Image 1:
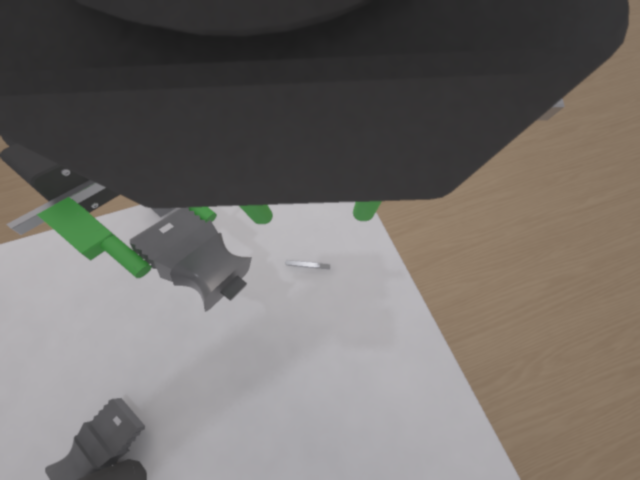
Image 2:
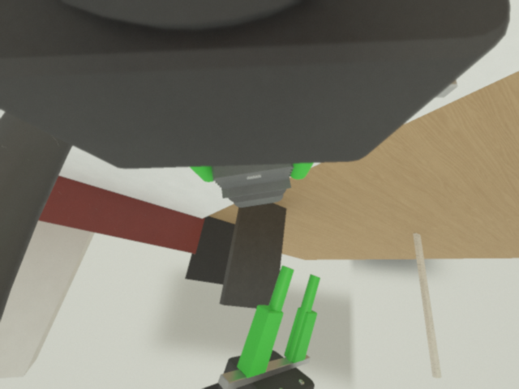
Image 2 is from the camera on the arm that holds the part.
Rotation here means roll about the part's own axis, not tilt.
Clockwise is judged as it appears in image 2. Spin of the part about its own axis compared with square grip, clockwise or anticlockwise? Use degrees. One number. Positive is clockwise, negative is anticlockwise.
-7.1

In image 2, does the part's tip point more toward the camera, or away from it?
Away

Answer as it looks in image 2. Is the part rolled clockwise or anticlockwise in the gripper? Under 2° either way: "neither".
Anticlockwise
